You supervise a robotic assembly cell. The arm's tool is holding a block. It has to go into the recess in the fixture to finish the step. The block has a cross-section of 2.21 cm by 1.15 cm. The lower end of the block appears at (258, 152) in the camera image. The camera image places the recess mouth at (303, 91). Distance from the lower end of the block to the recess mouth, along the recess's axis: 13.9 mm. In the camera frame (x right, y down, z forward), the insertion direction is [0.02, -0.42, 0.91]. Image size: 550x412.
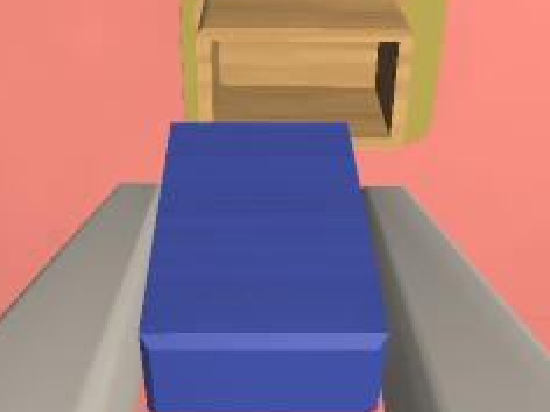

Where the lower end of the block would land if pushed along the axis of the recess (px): (259, 100)
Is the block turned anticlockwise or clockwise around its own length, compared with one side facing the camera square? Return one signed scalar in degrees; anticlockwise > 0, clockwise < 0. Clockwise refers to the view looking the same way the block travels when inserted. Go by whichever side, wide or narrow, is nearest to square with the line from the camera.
-1
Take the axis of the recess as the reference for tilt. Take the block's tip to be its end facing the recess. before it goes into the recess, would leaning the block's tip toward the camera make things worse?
yes
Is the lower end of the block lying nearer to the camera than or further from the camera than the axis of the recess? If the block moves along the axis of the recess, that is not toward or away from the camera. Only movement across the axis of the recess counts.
Further
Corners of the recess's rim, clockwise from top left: (210, 40), (399, 42), (389, 139), (213, 136)
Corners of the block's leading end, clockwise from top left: (179, 123), (338, 123), (333, 180), (183, 180)
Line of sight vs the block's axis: 40°
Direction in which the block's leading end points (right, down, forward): [0.00, -0.51, 0.86]
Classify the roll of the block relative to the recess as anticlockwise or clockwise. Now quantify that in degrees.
0°
